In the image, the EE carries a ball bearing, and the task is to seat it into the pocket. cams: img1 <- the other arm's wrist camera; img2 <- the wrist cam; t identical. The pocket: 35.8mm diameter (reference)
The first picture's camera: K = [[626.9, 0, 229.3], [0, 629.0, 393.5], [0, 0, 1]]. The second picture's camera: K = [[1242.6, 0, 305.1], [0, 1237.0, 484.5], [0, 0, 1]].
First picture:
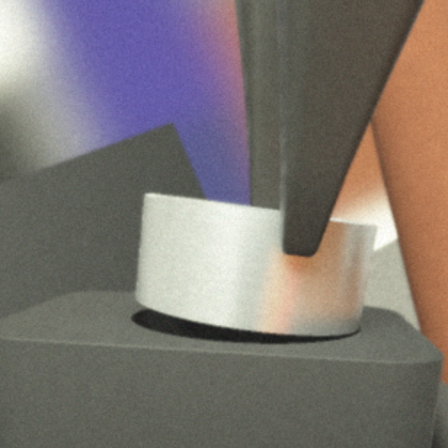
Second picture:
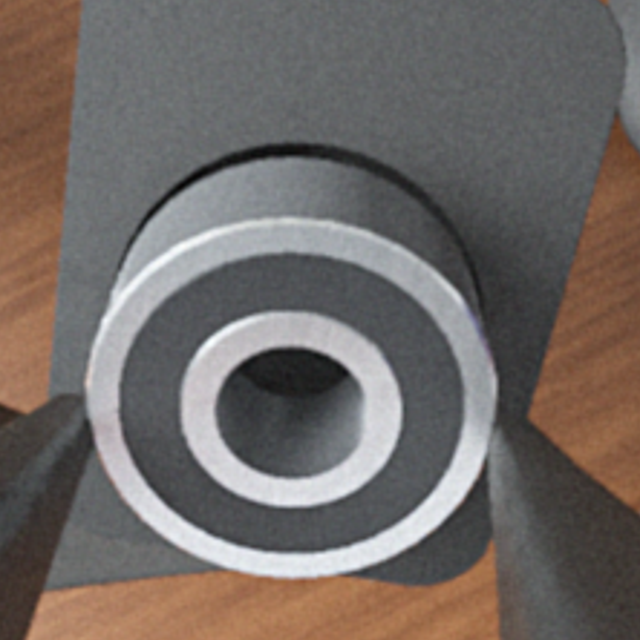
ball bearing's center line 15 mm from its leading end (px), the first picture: [261, 210]
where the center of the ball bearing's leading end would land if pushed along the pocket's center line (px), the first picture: [247, 320]
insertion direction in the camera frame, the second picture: [0.01, -0.46, 0.89]
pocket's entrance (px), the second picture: [296, 329]
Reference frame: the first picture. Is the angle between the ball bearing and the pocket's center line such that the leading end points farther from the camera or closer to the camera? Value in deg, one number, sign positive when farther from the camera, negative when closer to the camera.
-0.5
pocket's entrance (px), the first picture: [245, 320]
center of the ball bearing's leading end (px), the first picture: [247, 310]
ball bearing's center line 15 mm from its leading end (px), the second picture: [291, 414]
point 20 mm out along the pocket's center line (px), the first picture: [252, 185]
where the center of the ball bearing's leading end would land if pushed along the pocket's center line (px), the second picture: [295, 331]
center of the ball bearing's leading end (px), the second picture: [295, 337]
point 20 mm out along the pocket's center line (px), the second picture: [292, 415]
